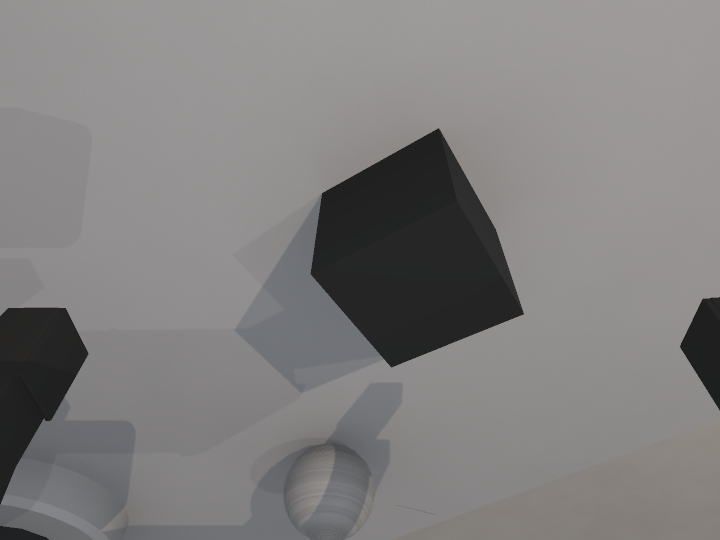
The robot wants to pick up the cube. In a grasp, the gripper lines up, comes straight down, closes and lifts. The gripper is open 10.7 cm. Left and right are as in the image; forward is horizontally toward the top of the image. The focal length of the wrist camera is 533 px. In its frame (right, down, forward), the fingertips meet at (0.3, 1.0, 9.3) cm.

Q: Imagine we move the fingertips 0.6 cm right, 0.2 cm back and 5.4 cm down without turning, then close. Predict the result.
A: It slips out as the fingers close.

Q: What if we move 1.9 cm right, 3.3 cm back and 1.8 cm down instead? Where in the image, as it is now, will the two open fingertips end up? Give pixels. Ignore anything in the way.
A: (230, 377) and (681, 372)

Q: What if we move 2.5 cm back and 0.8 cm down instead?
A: (130, 387) and (628, 382)
